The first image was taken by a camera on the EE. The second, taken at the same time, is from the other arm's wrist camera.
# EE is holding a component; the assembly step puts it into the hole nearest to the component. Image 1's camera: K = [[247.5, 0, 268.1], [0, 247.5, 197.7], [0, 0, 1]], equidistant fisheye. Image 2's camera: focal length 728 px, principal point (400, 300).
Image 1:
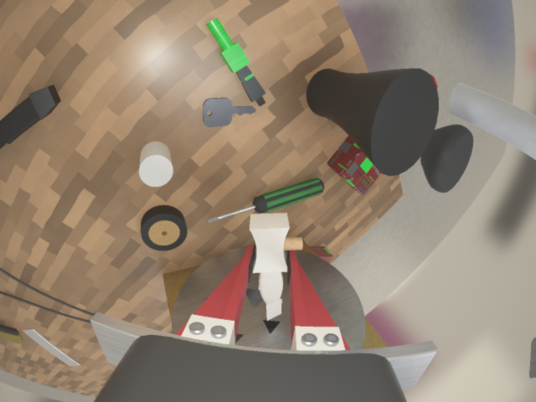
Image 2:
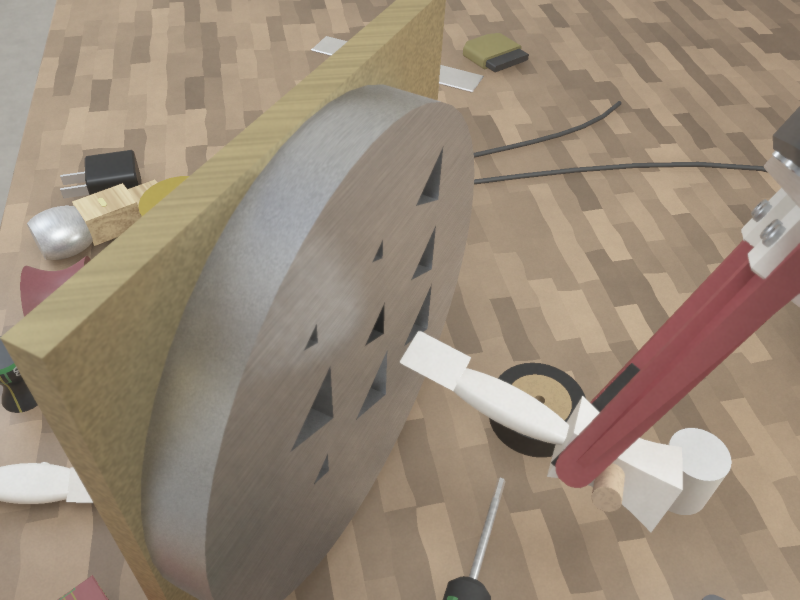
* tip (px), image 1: (271, 314)
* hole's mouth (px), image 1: (271, 325)
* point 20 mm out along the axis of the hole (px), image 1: (272, 313)
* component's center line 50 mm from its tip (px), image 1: (270, 269)
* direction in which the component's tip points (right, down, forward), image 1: [0.03, 0.91, 0.42]
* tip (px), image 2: (407, 352)
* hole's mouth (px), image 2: (377, 327)
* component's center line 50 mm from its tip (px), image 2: (550, 427)
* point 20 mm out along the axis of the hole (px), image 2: (434, 350)
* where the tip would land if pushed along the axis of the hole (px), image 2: (375, 338)
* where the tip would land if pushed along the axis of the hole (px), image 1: (270, 320)

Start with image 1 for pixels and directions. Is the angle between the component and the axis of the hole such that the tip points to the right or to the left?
right

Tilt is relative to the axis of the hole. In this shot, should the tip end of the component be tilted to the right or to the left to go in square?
It should be tilted to the left.

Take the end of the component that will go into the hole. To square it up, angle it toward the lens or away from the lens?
Away from the lens

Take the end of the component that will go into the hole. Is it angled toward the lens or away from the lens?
Toward the lens

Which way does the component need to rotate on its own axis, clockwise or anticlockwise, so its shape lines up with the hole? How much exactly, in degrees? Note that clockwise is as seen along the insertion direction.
anticlockwise, 23°

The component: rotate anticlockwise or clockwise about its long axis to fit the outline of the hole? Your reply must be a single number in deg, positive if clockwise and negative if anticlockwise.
-23

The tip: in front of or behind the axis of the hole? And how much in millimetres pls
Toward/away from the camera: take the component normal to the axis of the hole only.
behind, 4.2 mm

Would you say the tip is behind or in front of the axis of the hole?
behind

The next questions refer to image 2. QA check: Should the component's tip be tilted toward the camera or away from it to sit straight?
The tip should be tilted 8° away from the camera.

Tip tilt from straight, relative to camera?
8° toward the camera.

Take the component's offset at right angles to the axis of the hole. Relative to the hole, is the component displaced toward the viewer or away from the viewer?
Away from the viewer

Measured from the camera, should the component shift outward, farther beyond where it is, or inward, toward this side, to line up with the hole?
Inward
